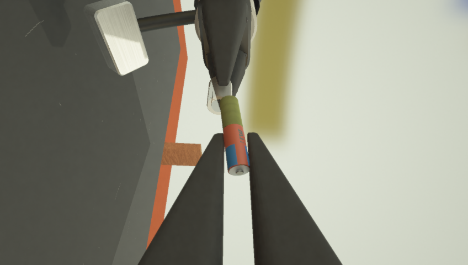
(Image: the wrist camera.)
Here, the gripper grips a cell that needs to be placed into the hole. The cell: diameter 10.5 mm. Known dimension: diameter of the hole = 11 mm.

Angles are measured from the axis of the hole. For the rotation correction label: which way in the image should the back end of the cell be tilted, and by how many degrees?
Left, 6.6°

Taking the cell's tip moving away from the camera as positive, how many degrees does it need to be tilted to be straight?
5.6°

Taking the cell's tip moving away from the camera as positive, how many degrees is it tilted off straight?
-5.6°

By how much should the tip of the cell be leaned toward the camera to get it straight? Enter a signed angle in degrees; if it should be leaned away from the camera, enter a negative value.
-5.6°

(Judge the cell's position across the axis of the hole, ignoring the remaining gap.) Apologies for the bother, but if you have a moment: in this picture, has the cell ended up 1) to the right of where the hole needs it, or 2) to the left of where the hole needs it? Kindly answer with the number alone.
1

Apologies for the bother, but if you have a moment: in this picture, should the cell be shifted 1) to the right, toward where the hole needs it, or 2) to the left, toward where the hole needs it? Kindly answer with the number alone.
2

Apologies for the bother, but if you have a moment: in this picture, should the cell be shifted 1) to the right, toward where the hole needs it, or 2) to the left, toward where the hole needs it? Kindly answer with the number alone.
2

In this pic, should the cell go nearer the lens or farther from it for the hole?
Farther
